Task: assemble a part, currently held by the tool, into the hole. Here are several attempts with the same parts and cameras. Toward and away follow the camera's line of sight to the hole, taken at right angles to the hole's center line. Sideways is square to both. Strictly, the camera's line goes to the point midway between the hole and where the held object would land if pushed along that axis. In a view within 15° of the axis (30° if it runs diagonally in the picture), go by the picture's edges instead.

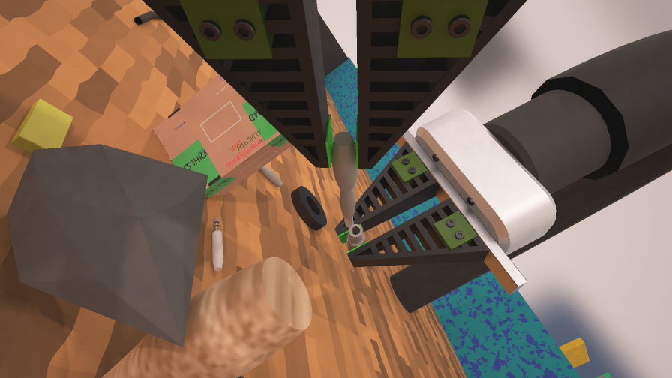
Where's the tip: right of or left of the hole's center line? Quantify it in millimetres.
Left, 3.4 mm
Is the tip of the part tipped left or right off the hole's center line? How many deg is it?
0°
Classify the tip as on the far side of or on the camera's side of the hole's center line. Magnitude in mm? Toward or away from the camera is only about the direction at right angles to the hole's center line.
Camera's side, 0.9 mm
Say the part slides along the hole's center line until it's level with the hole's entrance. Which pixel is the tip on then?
(349, 232)
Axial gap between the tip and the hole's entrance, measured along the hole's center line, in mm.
11.2 mm

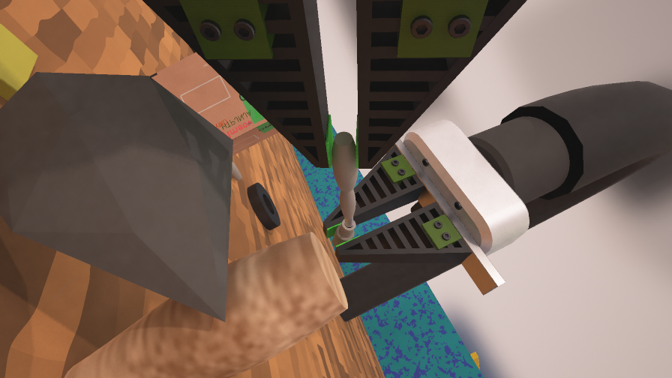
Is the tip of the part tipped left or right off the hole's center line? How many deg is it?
Right, 12°
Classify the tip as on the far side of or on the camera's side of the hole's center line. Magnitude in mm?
Camera's side, 3.5 mm
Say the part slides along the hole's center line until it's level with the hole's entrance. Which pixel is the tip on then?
(346, 229)
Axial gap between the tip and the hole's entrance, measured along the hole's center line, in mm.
6.6 mm

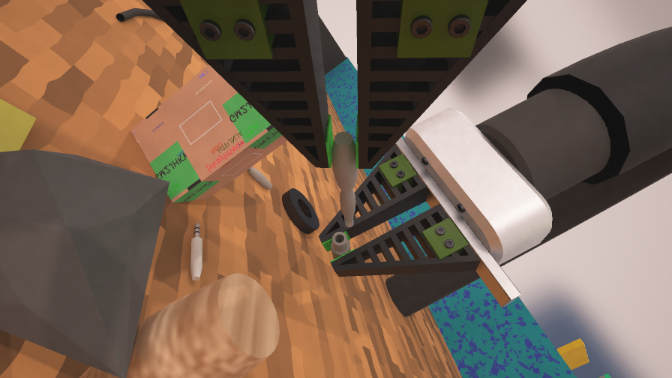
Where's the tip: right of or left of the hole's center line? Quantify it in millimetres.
Right, 5.9 mm
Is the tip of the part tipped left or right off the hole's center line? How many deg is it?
0°
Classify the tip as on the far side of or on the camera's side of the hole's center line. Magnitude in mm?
Far side, 7.0 mm
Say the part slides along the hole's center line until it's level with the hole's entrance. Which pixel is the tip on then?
(349, 225)
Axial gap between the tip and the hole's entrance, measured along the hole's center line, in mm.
2.4 mm

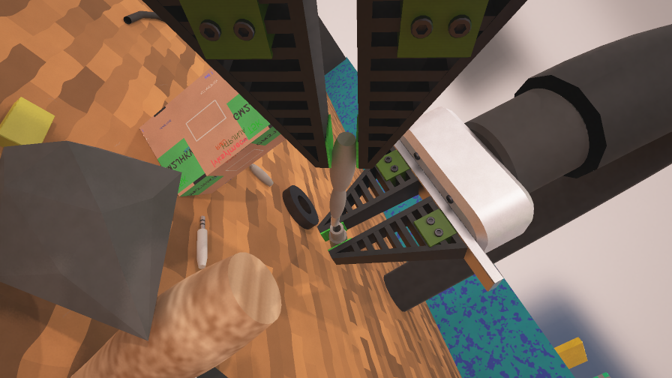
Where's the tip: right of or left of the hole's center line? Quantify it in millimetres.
Left, 0.7 mm
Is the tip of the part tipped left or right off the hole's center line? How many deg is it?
Left, 7°
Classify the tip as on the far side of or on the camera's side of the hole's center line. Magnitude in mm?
Camera's side, 2.3 mm
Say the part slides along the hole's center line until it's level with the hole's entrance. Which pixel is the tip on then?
(336, 232)
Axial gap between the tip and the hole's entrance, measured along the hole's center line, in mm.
11.5 mm
